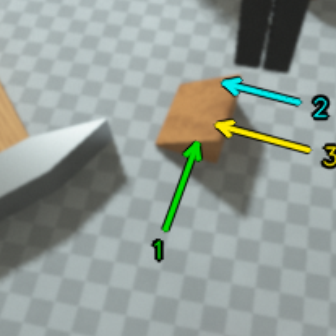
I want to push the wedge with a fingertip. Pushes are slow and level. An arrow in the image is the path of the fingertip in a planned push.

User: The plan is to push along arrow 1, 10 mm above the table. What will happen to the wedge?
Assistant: It slides along with almost no turn.

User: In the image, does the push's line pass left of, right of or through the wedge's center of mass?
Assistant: Through it

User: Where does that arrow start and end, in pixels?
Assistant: From (165, 229) to (196, 144)
